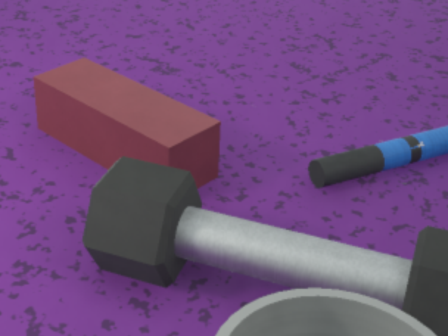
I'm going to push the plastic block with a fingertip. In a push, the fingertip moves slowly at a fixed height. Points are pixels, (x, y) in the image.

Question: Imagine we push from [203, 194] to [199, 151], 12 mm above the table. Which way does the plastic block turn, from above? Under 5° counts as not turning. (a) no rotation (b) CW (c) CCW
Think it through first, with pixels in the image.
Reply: In the image, it goes mostly up.
The center of mass is at [122, 125]. Projected to the push's height, it's at [123, 134].
The push's line passes right of the center of mass.
Pushing up, right of the center of mass, turns it counterclockwise.
Answer: c
